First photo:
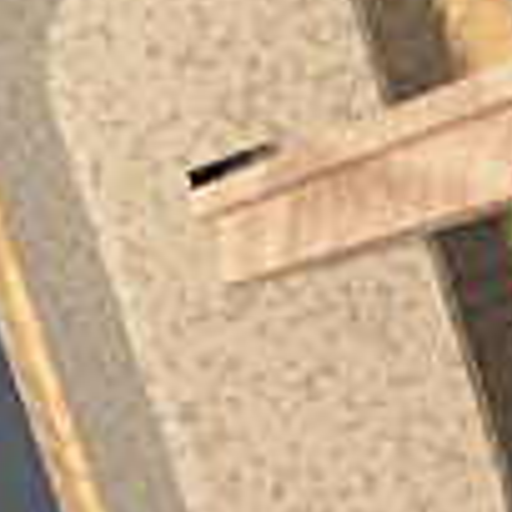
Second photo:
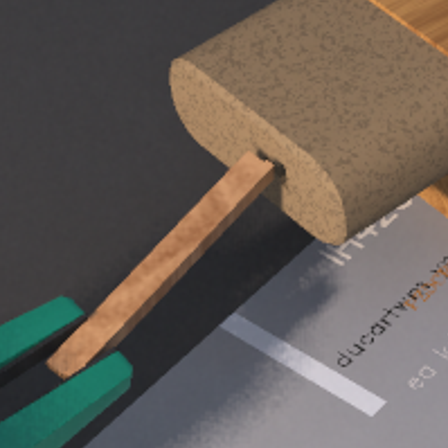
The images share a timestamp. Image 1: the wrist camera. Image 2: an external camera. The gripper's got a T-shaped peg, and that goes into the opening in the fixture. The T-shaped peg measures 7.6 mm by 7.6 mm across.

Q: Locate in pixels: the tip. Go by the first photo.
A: [236, 238]
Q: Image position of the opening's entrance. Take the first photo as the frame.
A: [246, 201]
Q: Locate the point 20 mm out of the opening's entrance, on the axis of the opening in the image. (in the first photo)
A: [320, 219]
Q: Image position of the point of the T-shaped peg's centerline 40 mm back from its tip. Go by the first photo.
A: [457, 160]
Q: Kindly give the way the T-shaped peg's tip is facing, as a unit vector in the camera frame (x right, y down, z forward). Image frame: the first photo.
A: [-0.51, 0.18, 0.84]
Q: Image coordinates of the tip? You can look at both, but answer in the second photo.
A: [260, 162]
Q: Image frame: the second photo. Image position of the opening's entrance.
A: [275, 169]
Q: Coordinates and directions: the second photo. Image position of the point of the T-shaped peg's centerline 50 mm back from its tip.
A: [118, 312]
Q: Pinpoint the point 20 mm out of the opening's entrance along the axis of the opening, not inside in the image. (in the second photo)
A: [208, 211]
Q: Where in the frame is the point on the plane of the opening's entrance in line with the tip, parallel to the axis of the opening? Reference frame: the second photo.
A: [268, 157]
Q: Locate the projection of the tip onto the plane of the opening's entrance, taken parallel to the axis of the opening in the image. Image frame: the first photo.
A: [228, 235]
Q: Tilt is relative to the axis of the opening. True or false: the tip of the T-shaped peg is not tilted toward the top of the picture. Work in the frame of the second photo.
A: False
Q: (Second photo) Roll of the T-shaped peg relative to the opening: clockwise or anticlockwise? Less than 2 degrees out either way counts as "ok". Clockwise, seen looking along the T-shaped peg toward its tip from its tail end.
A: Clockwise
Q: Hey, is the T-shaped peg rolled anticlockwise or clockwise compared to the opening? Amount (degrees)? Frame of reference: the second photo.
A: Clockwise, 18.7 degrees
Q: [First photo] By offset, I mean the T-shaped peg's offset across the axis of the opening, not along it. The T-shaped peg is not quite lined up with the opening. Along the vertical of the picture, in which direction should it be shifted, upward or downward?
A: Upward
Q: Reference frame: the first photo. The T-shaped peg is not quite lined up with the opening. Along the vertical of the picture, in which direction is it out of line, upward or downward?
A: Downward
